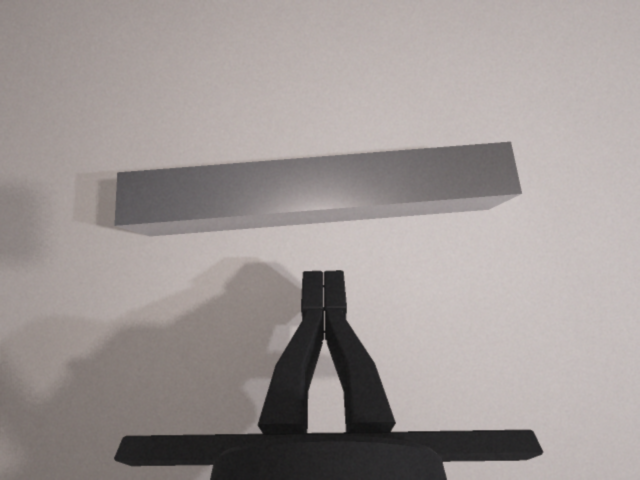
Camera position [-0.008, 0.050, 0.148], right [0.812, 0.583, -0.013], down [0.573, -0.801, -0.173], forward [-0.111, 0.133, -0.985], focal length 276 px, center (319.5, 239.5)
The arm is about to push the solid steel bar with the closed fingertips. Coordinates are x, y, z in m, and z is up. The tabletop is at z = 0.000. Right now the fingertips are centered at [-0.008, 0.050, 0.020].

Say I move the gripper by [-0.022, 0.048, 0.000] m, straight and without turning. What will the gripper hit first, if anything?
The solid steel bar

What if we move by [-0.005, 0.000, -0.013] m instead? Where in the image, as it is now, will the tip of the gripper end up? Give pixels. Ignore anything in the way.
[315, 282]

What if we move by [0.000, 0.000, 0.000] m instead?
[323, 289]
